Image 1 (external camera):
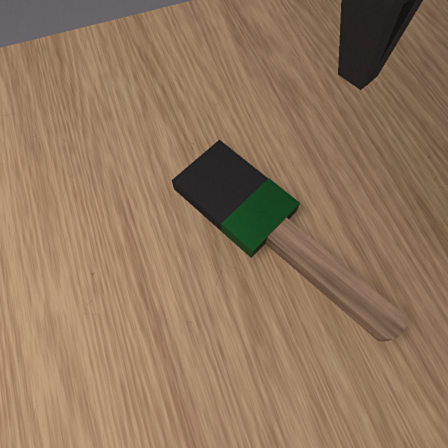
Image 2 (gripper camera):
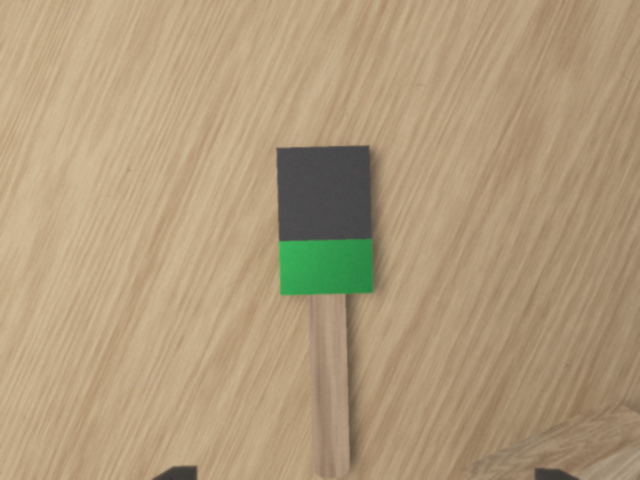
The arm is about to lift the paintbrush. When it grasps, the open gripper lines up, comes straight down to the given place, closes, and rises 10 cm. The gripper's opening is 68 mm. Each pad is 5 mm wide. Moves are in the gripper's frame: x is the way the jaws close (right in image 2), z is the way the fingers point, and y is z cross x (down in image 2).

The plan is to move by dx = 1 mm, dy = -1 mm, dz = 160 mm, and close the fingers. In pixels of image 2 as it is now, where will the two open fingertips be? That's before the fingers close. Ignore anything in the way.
(270, 327) and (408, 328)

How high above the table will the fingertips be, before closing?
5 mm

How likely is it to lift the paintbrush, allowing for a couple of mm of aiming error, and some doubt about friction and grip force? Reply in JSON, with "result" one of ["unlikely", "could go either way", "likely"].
{"result": "likely"}
